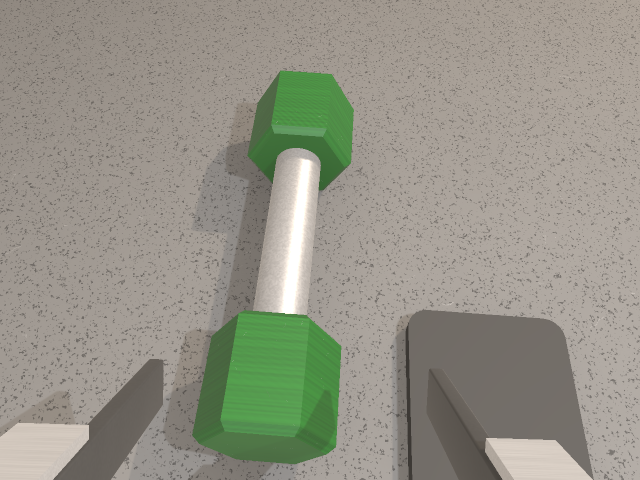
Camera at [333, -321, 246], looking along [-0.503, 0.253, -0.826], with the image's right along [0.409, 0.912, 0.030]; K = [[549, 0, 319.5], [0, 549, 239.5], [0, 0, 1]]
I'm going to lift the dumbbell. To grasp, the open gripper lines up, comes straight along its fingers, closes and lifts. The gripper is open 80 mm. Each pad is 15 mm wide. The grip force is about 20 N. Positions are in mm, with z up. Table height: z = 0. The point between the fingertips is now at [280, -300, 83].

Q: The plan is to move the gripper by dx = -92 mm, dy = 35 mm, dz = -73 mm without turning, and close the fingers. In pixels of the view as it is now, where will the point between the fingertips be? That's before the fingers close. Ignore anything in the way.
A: [289, 248]

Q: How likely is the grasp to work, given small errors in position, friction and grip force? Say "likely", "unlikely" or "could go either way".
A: likely
